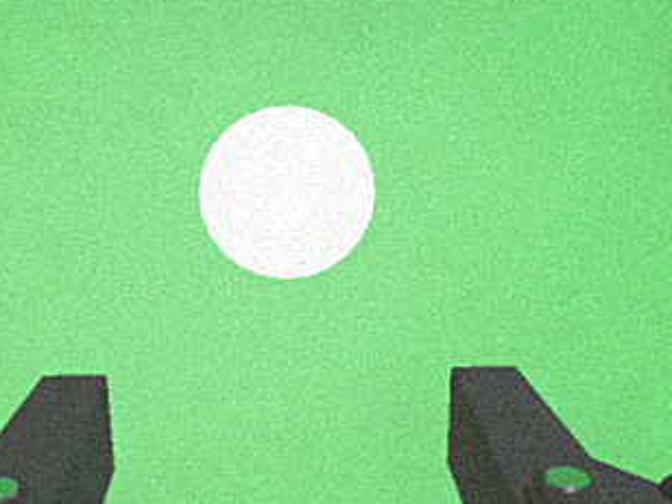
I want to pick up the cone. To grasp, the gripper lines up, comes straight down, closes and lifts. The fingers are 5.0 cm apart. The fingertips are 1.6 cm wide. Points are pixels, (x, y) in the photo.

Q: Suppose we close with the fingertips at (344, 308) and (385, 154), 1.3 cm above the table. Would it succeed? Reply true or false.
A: false
